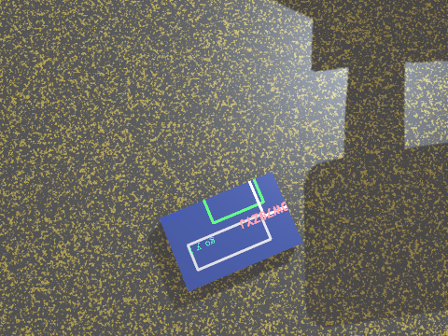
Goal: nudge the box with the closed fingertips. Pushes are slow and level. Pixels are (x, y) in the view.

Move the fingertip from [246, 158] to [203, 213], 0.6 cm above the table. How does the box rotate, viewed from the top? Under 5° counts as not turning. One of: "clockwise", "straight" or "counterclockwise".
counterclockwise
